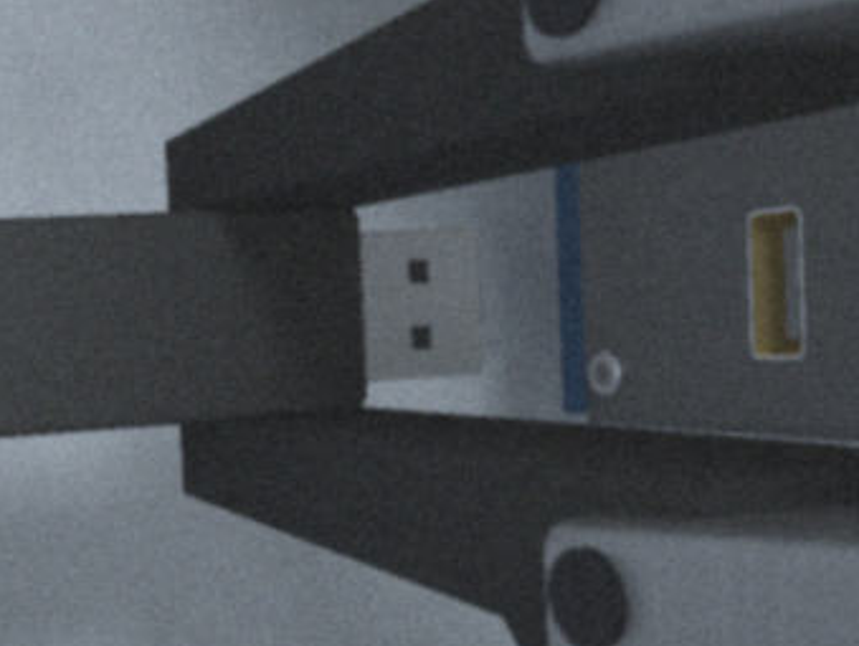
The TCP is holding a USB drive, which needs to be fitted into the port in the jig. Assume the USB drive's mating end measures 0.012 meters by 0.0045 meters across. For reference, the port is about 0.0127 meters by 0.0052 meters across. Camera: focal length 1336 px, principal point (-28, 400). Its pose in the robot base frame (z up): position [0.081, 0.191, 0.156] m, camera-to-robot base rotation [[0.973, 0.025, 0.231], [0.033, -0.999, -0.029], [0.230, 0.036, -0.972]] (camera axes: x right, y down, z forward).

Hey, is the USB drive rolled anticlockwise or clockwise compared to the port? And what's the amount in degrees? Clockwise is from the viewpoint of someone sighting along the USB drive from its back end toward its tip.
0.0°
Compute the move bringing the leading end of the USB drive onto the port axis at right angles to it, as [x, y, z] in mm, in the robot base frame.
[0.0, -0.1, -0.1]
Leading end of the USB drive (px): (466, 302)
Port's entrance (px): (776, 284)
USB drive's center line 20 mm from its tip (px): (243, 314)
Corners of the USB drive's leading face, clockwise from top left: (447, 231), (479, 227), (485, 374), (453, 373)
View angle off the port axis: 45.7°
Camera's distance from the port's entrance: 13.8 cm
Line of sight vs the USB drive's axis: 56.4°
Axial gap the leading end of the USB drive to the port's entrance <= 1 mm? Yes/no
No
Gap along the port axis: 30.9 mm
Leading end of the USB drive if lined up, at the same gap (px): (465, 303)
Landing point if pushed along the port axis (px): (777, 283)
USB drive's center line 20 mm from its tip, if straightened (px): (243, 315)
